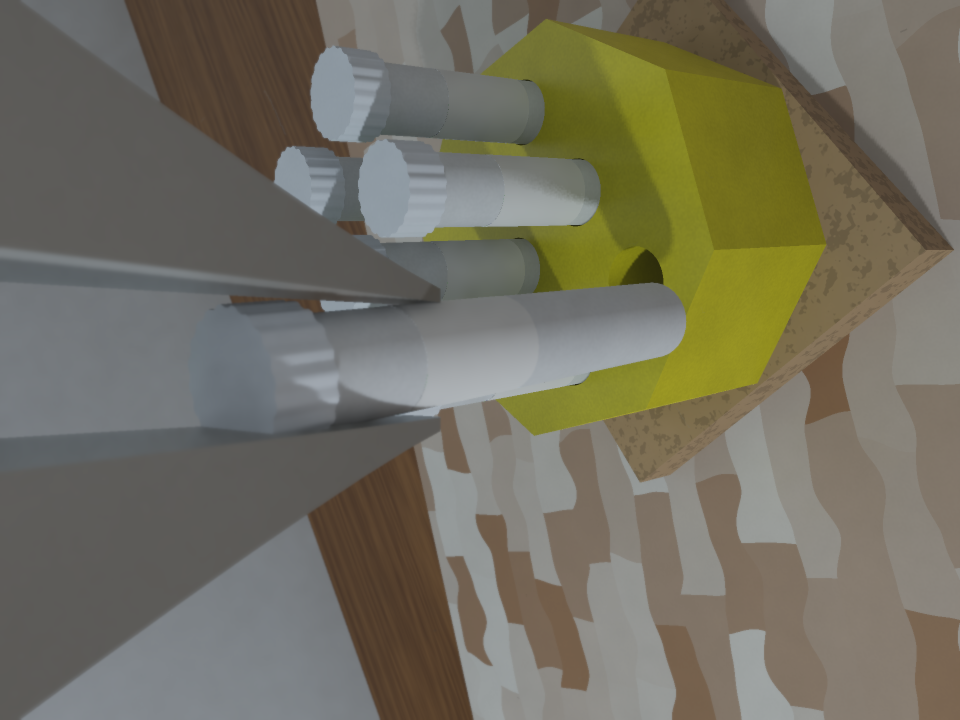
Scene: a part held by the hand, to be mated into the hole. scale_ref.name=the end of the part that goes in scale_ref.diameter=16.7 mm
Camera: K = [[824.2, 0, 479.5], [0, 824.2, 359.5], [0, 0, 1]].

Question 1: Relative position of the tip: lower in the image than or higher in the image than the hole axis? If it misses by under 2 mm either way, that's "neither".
lower
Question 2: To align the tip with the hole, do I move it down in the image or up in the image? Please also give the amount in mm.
9.3 mm up
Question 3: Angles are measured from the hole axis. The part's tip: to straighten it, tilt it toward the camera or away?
Toward, by 9°.
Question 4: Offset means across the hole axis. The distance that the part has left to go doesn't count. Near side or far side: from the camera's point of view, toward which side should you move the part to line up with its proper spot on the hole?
Far side
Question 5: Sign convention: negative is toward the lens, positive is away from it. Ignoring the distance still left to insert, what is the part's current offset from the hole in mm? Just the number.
-14.4
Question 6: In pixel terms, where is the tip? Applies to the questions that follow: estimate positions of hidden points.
(654,319)
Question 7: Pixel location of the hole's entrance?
(635,281)
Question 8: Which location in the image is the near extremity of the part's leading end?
(684,317)
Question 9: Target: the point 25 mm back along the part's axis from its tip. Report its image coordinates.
(590,329)
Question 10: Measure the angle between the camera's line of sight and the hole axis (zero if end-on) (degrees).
40
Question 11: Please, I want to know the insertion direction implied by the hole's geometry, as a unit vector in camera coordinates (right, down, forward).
[0.78, -0.11, 0.62]
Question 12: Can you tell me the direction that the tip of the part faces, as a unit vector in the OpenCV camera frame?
[0.67, -0.11, 0.74]
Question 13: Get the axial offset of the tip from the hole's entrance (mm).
11.6
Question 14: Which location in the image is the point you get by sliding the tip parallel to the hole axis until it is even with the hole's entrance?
(686,315)
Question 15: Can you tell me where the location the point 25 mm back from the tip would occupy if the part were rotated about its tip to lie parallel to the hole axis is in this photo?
(575,330)
